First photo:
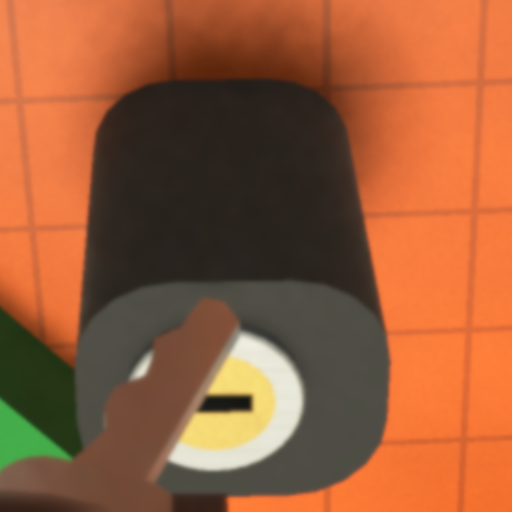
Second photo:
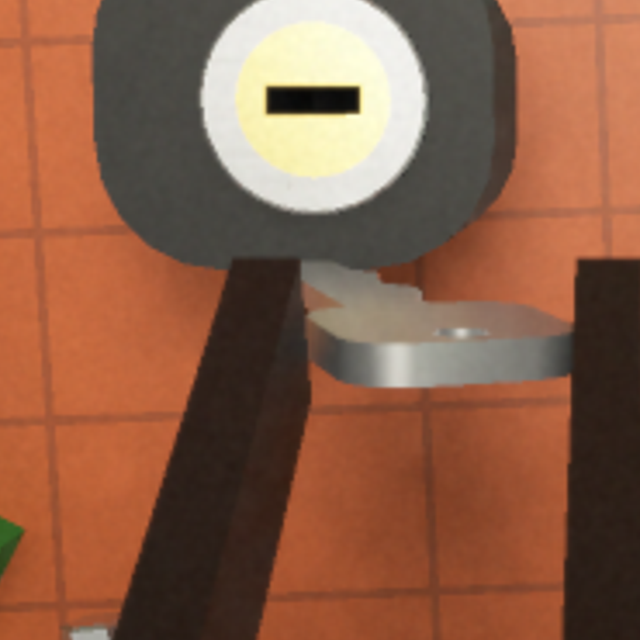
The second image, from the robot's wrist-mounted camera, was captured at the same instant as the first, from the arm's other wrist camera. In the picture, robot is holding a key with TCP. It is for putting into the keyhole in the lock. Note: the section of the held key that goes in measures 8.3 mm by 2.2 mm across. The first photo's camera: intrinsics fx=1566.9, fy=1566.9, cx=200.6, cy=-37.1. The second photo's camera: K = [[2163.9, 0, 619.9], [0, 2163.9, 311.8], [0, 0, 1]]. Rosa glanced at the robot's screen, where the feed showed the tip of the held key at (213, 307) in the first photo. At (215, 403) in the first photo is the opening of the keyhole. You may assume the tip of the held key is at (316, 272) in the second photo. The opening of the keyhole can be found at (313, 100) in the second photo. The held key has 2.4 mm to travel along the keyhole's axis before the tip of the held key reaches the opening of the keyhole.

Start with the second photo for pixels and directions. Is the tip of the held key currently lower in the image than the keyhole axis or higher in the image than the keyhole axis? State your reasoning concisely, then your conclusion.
Tip at (316, 272), keyhole at (313, 100)
Gap along the axis ≈ 2.4 mm
Pushed straight in, it lands at (319, 270)
Its miss has a component of 170.5 px down in the image
Scale that way ≈ 10.76 px/mm
Offset = 170.5 / 10.76 = 15.8 mm
=> Lower

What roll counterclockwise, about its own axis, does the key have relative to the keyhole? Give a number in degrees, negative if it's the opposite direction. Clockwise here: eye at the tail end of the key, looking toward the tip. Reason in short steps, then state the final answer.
Across its tip, its midline runs from (316, 260) to (316, 284)
Matched to the keyhole, that would run from (315, 260) to (316, 284)
So it's rolled about 1° clockwise
=> -1

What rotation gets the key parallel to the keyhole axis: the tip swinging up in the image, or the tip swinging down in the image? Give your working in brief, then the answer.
Tip at (316, 272)
30 mm back along its center line: (403, 321)
If it were straight, that would be at (262, 300)
The difference has a component of 23.5 px down in the image
At about 12.61 px/mm, that's 23.5 / 12.61 = 1.9 mm
Its tail end leans asin(1.9 / 30) = 4° that way, so its tip points up in the image
=> Down

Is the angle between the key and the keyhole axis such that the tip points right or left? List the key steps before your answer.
Tip at (316, 272)
30 mm back along its center line: (403, 321)
If it were straight, that would be at (262, 300)
The difference has a component of 137.1 px right
At about 12.66 px/mm, that's 137.1 / 12.66 = 10.8 mm
Its tail end leans asin(10.8 / 30) = 21° that way, so its tip points left
=> Left

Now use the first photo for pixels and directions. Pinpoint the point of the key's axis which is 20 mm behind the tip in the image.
(146, 412)

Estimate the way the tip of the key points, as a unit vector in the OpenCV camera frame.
[0.34, -0.34, 0.87]

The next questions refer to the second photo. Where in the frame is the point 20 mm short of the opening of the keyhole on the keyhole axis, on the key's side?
(279, 98)

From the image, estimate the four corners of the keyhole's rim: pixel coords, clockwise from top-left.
(264, 85), (361, 84), (361, 114), (264, 115)

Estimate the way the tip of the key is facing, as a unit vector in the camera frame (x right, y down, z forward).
[-0.36, -0.15, 0.92]

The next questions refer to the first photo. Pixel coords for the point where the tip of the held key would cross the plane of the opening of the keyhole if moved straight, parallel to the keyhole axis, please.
(212, 294)

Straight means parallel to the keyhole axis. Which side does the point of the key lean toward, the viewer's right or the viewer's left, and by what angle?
The viewer's right, 21°

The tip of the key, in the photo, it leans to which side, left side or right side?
right

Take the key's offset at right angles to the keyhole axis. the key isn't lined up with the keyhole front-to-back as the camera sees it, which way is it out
forward, toward the camera

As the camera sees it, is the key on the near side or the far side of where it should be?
the near side
